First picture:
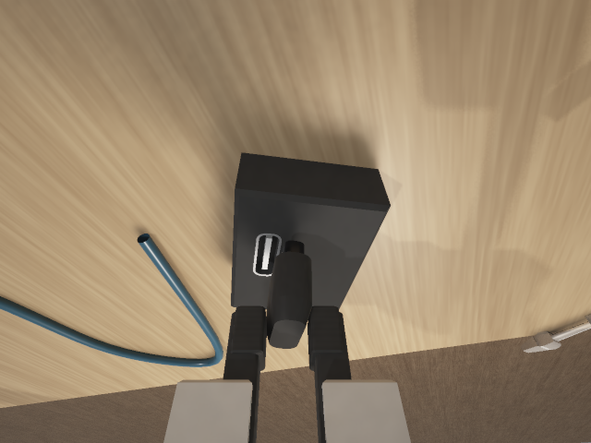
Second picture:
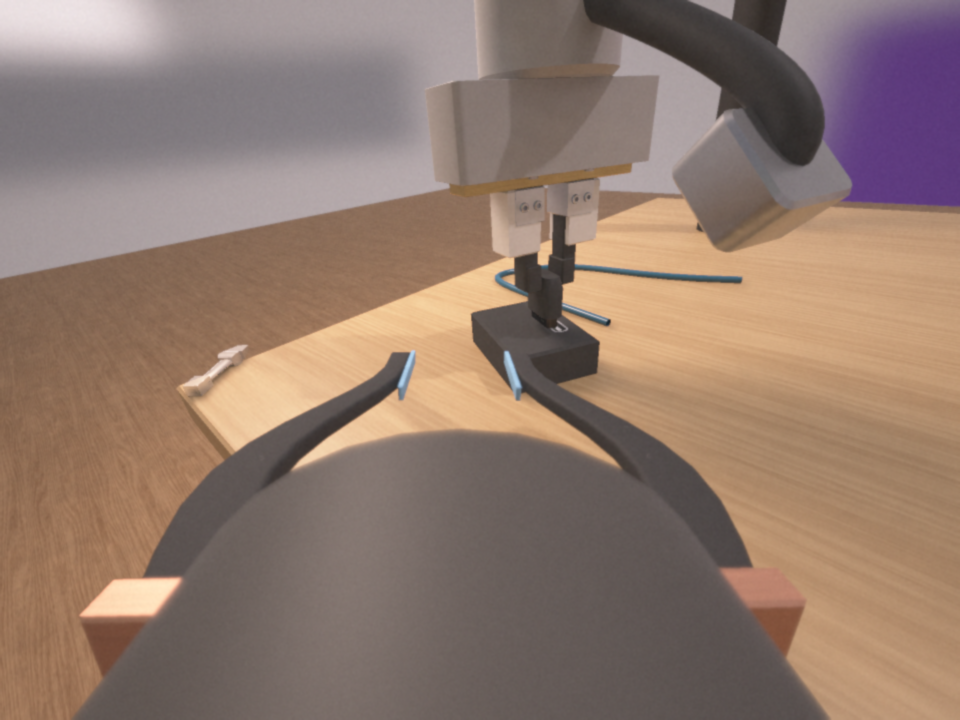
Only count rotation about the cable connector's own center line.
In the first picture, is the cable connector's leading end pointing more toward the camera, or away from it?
Away

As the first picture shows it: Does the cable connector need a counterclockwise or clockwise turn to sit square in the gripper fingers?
Counterclockwise
